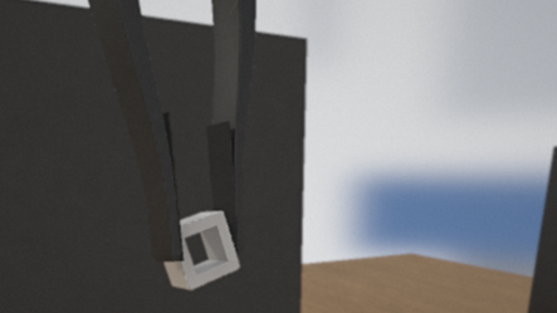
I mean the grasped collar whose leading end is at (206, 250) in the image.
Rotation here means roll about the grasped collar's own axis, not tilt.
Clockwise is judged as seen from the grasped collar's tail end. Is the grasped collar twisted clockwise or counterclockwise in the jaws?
Clockwise
